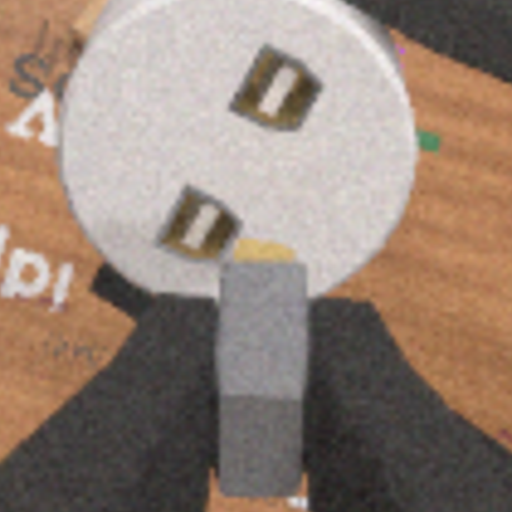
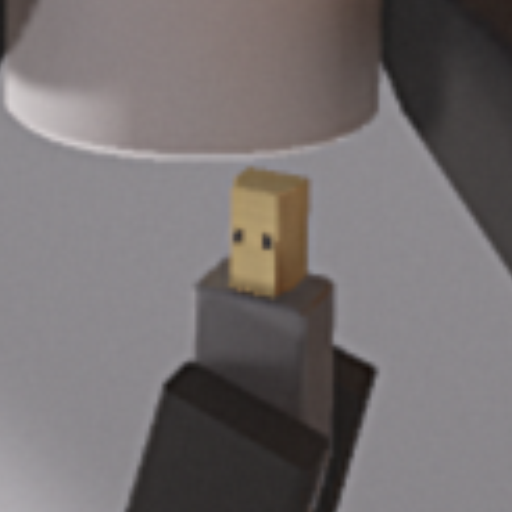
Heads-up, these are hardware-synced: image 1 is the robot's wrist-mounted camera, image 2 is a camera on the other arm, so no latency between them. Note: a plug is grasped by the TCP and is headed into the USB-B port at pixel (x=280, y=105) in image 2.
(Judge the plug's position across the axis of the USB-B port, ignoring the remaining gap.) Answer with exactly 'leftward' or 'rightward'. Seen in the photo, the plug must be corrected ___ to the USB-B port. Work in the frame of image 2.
rightward

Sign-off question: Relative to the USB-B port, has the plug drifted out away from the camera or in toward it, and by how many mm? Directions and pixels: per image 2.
In toward the camera, 8.6 mm

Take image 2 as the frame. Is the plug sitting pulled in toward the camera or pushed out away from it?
Pulled in toward the camera, 8.6 mm.
